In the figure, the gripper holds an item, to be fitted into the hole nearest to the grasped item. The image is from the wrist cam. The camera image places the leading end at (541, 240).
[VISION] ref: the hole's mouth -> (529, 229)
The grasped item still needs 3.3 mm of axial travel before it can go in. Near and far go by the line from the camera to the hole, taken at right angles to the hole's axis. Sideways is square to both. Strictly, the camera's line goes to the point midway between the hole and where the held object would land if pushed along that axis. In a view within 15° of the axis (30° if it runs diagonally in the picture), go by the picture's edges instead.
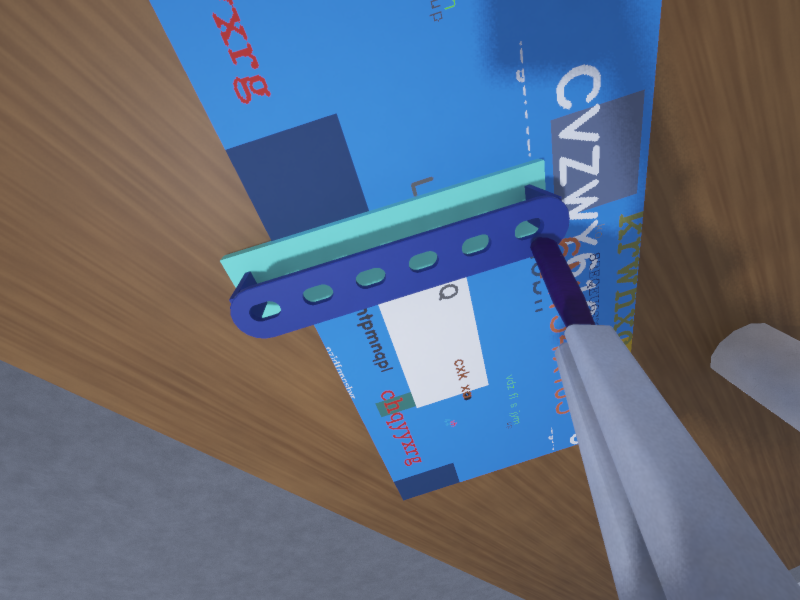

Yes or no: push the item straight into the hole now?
No. Tilt the item's back end 18° up in the image, pivoting on its leading end. Twist it 14° counterclockwise, as seen from its back end. Shift the item 1.5 mm up in the image and 6.9 mm towards the camera. Then guide it straight in.
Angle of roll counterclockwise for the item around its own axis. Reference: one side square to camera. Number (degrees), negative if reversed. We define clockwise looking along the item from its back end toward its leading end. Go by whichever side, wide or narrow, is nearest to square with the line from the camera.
-34
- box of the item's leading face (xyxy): [533, 237, 549, 244]
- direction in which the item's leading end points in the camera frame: [0.03, -0.69, 0.73]
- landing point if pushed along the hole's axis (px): (537, 238)
